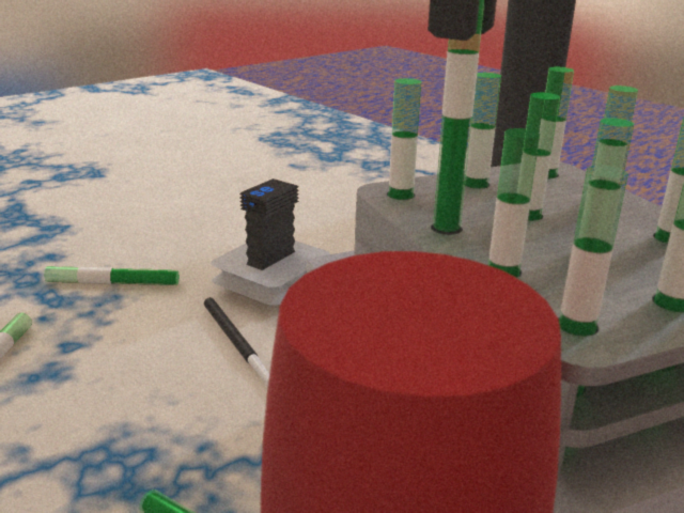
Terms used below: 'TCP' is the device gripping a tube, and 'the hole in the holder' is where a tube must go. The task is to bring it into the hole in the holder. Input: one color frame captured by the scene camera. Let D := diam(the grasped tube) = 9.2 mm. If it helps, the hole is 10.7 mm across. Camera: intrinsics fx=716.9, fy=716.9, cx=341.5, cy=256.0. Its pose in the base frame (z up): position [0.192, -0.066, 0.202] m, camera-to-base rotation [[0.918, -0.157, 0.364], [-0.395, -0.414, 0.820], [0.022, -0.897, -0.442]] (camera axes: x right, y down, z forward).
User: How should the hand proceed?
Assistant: It's lined up and straight, so slide it straight in.
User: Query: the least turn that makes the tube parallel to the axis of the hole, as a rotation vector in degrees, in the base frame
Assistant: [0, 0, 0]
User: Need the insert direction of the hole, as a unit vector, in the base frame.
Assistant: [0.00, 0.00, -1.00]
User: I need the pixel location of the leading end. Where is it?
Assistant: (446, 226)
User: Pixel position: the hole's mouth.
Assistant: (446, 228)
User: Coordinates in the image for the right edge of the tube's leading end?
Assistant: (459, 227)
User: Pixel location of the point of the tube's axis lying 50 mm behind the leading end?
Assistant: (461, 75)
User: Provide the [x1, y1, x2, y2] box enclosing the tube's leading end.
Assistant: [434, 221, 459, 231]
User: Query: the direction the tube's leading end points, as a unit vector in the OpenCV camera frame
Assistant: [-0.02, 0.90, 0.44]
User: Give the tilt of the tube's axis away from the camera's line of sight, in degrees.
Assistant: 67°
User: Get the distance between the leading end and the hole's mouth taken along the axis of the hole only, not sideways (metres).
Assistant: 0.0006 m
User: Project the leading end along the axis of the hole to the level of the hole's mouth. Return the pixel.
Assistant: (446, 228)
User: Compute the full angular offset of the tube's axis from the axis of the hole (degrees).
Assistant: 0°
